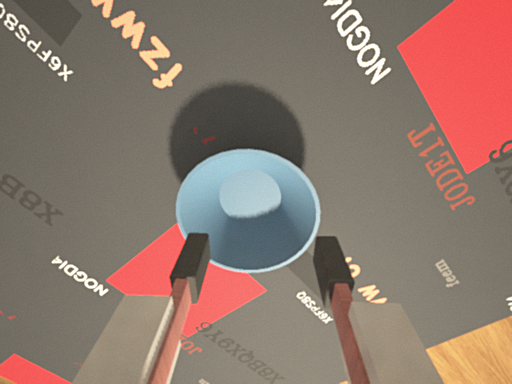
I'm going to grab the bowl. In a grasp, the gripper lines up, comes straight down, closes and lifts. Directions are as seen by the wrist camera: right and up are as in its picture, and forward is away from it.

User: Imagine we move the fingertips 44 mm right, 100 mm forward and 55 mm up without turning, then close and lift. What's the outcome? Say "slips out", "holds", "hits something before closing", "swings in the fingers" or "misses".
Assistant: hits something before closing

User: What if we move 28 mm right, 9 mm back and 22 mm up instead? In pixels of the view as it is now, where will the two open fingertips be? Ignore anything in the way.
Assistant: (270, 198) and (383, 201)

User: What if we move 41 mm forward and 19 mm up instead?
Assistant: (221, 202) and (299, 203)

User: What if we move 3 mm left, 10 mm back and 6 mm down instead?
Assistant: (198, 265) and (312, 269)
